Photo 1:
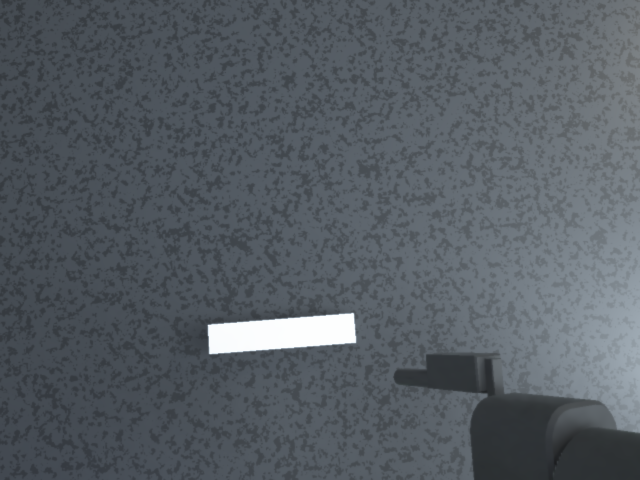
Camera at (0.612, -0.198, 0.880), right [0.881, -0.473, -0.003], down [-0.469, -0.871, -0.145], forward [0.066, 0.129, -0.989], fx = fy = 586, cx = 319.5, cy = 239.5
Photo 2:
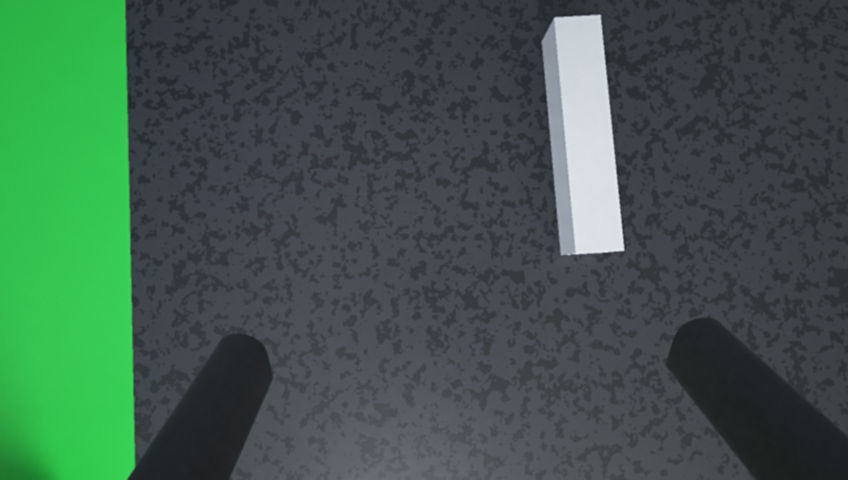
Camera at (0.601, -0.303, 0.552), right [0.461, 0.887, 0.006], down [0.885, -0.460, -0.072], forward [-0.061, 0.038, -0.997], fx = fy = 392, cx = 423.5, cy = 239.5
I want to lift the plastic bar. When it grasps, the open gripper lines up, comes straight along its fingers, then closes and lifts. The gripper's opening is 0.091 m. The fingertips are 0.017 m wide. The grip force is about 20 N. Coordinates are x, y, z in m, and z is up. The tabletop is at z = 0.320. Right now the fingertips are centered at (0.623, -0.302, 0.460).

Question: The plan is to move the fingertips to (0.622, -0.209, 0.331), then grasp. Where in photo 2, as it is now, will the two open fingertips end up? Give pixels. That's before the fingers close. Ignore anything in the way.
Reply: (506, 227) and (666, 222)

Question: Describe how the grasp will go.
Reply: It's held firmly, and lifts cleanly.
